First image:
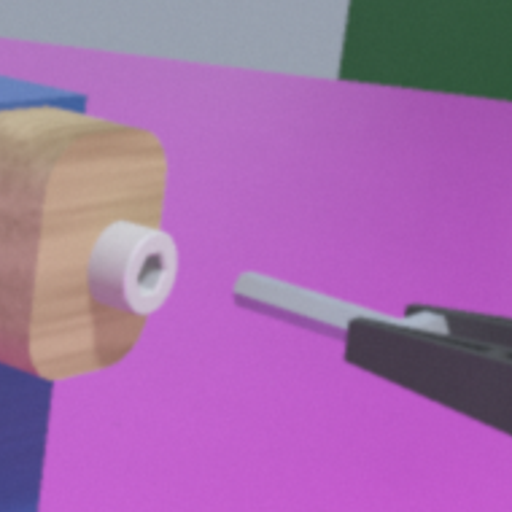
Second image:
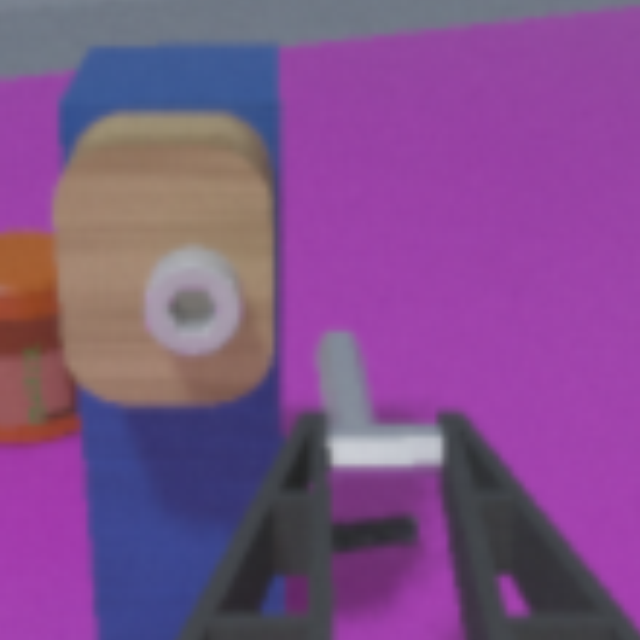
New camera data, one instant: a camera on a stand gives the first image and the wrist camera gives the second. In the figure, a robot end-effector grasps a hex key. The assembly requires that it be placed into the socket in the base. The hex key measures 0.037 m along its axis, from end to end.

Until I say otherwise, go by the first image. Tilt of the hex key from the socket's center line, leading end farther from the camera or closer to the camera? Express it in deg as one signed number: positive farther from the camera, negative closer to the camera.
-2
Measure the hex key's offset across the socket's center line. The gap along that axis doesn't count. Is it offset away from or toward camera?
Away
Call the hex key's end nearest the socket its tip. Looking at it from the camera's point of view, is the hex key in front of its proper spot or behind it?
behind
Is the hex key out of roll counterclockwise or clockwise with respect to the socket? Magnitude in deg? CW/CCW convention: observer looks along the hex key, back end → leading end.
Unclear from this view: probably between 4° clockwise and 25° counterclockwise. A closer look or another angle would help.
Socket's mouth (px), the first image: (152, 274)
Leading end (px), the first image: (241, 287)
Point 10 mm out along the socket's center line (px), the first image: (197, 287)
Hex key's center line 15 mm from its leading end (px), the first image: (310, 310)
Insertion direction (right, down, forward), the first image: [-0.70, -0.23, 0.68]
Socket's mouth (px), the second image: (192, 311)
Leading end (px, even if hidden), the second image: (338, 347)
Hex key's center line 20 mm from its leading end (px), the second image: (347, 406)
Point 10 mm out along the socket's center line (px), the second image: (188, 336)
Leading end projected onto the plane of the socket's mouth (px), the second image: (337, 336)
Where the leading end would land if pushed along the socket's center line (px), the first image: (222, 282)
